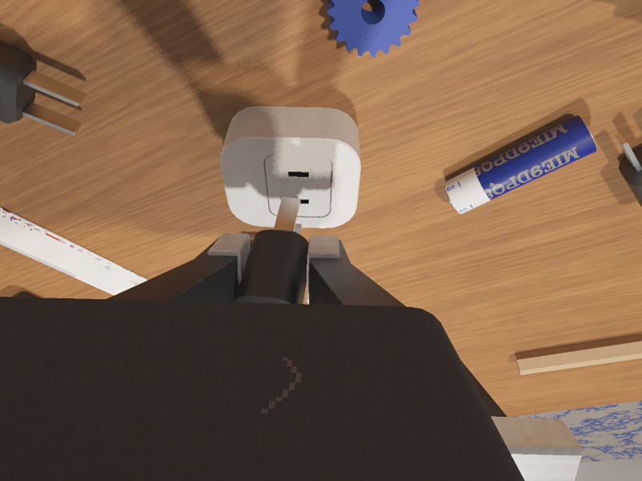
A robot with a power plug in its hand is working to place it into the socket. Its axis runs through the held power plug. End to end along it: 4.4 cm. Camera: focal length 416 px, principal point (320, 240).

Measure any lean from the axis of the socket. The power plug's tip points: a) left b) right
b
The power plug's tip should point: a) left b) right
a
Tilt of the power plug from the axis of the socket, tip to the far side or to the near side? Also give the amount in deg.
3° to the near side
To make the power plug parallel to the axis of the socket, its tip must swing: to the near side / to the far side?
Far side
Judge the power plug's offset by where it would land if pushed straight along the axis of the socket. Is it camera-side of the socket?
No.
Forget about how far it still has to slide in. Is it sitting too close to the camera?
No
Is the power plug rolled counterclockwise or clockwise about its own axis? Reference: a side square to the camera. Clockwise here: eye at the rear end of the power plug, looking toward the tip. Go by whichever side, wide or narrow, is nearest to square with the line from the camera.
Counterclockwise
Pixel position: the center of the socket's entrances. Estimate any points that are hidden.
(298, 188)
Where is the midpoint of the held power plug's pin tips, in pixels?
(292, 211)
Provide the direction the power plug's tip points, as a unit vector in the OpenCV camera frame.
[0.13, -0.76, 0.63]
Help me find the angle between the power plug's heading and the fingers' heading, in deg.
33
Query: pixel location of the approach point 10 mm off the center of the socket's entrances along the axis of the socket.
(297, 207)
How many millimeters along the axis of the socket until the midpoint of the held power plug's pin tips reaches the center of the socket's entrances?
8.9 mm
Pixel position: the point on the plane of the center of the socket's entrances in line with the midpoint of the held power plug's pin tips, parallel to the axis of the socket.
(293, 194)
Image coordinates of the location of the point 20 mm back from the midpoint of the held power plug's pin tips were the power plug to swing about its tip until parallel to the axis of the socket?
(288, 255)
